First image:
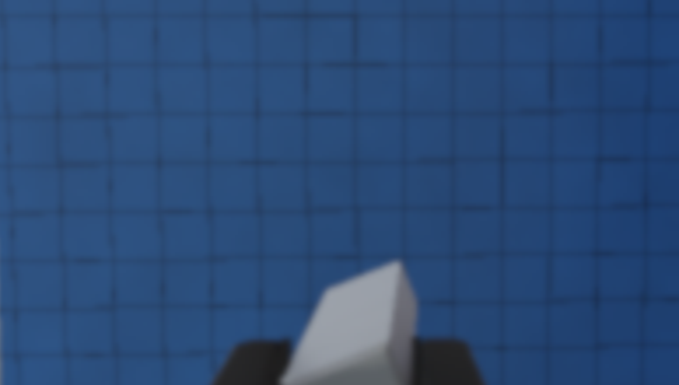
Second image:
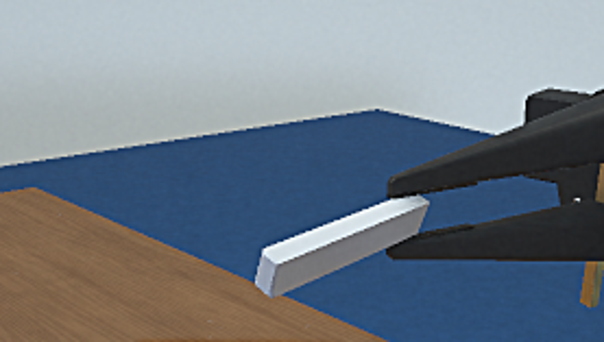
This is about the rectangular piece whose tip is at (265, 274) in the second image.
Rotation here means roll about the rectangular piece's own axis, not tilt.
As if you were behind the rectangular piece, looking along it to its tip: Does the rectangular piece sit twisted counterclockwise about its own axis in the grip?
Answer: yes
